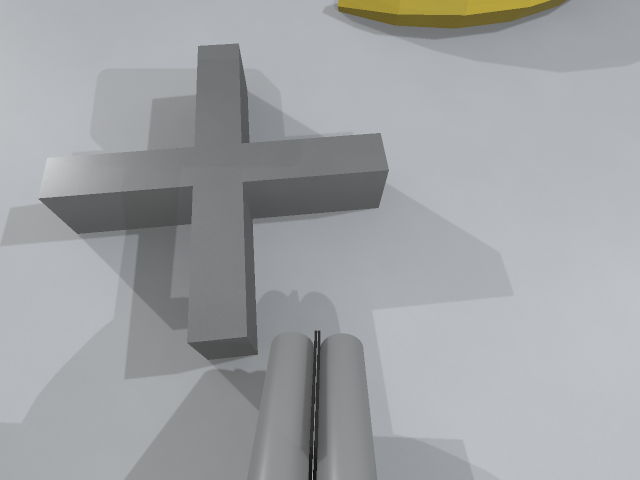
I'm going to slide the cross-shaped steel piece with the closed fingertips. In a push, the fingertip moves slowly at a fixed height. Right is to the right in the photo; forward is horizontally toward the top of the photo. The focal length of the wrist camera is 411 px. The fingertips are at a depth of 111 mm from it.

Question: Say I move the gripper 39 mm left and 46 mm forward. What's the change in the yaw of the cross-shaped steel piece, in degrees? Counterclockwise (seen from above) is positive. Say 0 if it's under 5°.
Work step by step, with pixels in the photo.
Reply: The push goes from [316, 358] to [193, 209].
In the photo, it goes mostly up.
The center of mass is at [224, 184]. Projected to the push's height, it's at [222, 177].
The push's line passes left of the center of mass.
Pushing up, left of the center of mass, turns it clockwise.
Answer: -33
